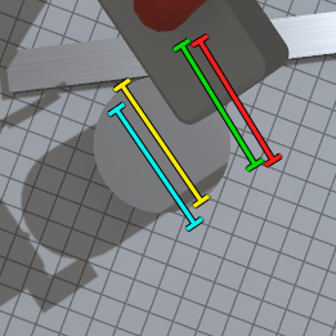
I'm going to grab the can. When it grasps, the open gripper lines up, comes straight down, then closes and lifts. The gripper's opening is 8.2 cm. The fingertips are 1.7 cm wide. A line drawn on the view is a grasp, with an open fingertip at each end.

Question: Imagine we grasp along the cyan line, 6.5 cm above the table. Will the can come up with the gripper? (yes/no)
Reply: no
